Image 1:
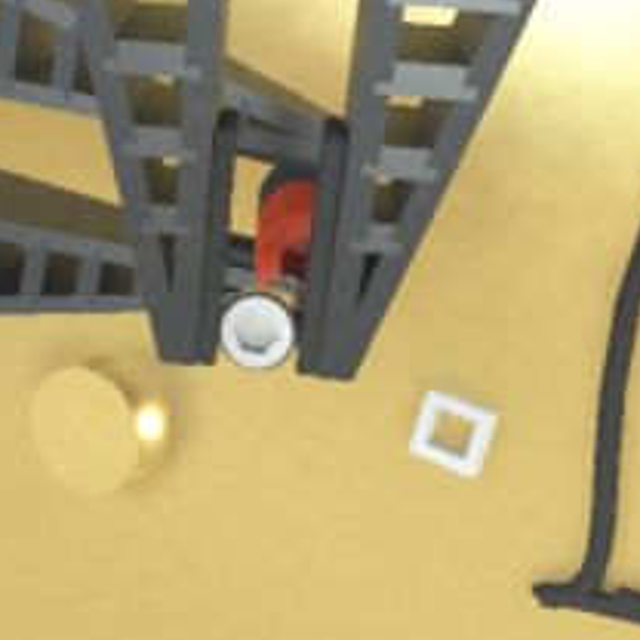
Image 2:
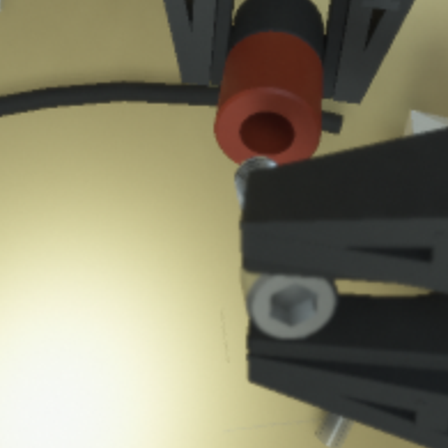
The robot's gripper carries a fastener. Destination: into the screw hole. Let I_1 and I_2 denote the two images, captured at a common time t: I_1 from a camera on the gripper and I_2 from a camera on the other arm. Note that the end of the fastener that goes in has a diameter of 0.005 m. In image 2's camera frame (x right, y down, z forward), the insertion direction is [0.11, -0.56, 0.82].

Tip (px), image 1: [284, 297]
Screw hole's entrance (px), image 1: [306, 262]
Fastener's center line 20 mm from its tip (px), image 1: [257, 331]
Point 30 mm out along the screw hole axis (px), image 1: [311, 377]
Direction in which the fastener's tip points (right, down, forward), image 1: [0.24, -0.22, 0.95]
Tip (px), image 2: [257, 176]
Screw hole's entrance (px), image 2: [267, 133]
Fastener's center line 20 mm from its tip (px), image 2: [292, 301]
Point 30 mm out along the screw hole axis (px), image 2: [244, 347]
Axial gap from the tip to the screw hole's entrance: 10.4 mm
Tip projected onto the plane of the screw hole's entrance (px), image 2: [264, 115]
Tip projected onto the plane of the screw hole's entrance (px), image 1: [284, 262]
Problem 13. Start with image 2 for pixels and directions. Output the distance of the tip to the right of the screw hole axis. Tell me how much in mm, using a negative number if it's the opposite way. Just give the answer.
-0.5
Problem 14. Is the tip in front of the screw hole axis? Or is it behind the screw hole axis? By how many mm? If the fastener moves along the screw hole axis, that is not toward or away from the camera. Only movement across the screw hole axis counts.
In front, 2.5 mm
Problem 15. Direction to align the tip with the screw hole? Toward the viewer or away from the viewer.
Away
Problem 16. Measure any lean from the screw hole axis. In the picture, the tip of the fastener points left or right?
left
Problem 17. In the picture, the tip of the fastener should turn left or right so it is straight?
right
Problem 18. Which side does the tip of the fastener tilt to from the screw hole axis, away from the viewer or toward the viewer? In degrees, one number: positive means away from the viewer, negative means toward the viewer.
10
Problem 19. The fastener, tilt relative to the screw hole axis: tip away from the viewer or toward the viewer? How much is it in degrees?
Away, 10 degrees
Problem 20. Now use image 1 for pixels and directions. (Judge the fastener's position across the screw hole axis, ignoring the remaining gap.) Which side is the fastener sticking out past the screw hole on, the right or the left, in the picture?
left
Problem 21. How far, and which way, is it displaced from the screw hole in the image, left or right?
2.6 mm left
